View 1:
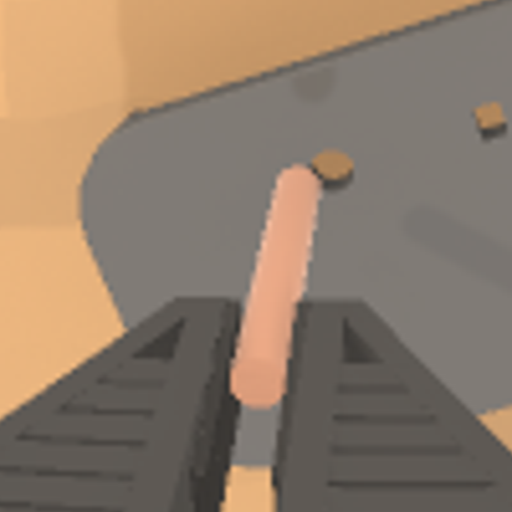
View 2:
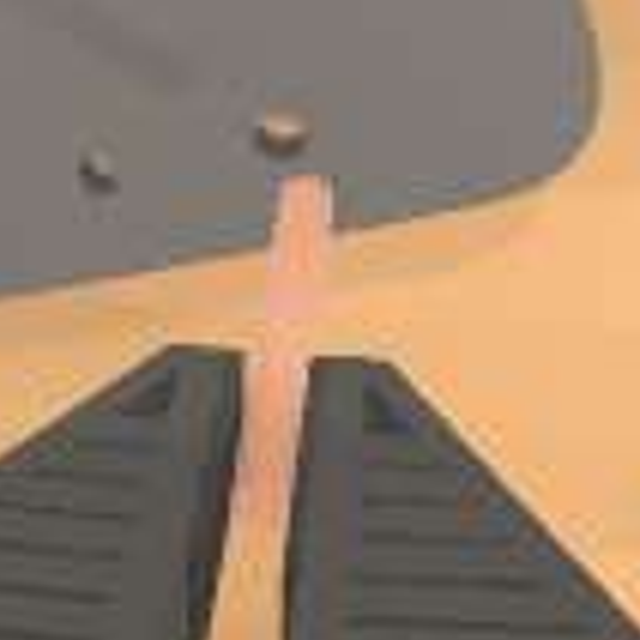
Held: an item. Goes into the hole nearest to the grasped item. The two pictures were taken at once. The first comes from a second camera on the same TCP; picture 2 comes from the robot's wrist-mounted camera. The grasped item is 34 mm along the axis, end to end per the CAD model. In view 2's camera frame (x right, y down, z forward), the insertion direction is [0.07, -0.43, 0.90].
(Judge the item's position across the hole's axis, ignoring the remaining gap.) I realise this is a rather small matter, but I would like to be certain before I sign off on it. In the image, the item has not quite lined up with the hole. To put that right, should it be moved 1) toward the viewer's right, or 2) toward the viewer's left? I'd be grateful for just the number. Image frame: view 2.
2
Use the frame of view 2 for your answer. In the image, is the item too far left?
No
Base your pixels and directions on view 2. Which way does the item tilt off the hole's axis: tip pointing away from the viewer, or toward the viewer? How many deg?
1° away
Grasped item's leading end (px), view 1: (298, 186)
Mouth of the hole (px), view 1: (332, 171)
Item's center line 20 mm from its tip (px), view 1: (277, 288)
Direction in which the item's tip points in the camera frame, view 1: [0.08, -0.24, 0.97]
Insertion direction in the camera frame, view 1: [0.08, -0.21, 0.97]
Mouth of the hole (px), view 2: (279, 139)
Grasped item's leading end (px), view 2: (306, 198)
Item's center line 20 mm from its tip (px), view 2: (284, 359)
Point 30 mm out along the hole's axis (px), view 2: (237, 382)
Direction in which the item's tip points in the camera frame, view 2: [0.07, -0.40, 0.91]
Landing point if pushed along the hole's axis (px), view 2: (313, 152)
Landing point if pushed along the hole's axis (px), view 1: (303, 160)
